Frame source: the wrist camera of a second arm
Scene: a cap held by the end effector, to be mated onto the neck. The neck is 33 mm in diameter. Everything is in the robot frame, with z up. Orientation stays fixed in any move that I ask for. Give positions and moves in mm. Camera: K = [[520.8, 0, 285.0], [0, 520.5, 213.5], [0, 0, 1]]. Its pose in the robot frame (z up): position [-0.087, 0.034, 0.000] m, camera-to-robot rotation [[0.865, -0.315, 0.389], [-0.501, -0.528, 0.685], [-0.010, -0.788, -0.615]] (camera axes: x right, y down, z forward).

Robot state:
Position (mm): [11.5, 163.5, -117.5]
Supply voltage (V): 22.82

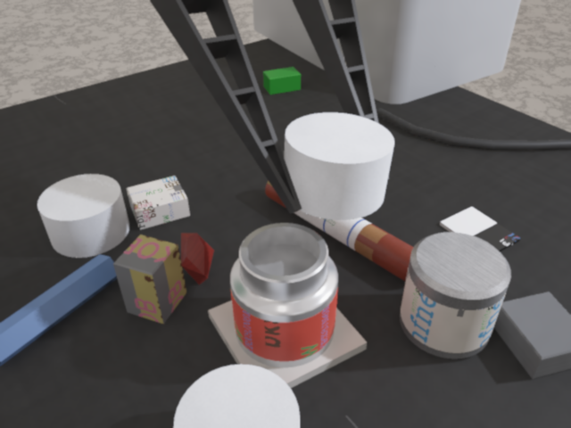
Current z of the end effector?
-117.5 mm
